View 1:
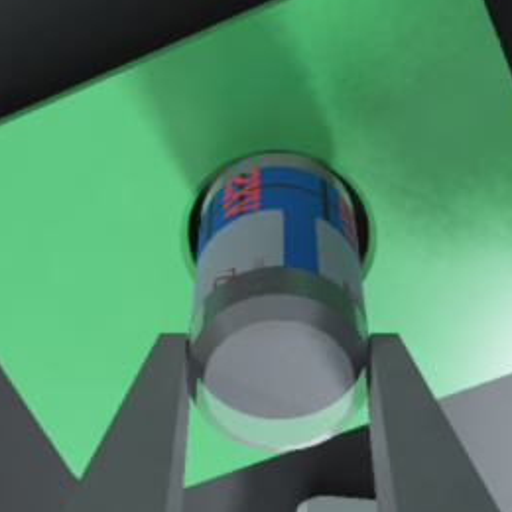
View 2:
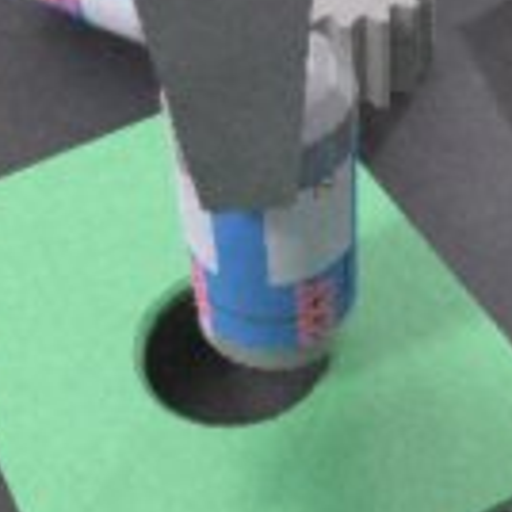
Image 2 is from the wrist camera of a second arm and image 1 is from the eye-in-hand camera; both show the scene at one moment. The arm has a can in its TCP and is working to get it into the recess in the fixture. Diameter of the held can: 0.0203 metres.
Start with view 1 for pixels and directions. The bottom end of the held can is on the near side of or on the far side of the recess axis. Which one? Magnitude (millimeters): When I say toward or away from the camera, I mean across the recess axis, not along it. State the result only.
near side, 6 mm
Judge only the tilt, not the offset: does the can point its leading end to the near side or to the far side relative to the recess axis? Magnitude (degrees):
far side, 1°
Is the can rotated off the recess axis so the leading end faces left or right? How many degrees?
left, 1°
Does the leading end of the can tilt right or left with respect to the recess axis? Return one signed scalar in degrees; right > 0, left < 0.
-1
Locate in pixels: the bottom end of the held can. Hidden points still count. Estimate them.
[277, 217]
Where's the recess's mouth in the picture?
[278, 240]
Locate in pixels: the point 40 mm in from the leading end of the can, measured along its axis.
[279, 380]
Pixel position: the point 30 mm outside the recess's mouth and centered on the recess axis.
[275, 359]
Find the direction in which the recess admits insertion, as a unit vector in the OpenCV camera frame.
[0.02, -0.53, 0.85]
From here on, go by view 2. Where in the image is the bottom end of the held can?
[278, 313]
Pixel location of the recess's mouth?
[235, 341]
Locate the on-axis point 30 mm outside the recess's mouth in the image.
[206, 182]
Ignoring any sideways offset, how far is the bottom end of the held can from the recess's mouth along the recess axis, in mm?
5 mm
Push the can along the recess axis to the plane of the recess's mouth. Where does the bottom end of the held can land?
[281, 337]
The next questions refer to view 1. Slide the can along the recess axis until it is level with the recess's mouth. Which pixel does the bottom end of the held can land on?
[278, 200]
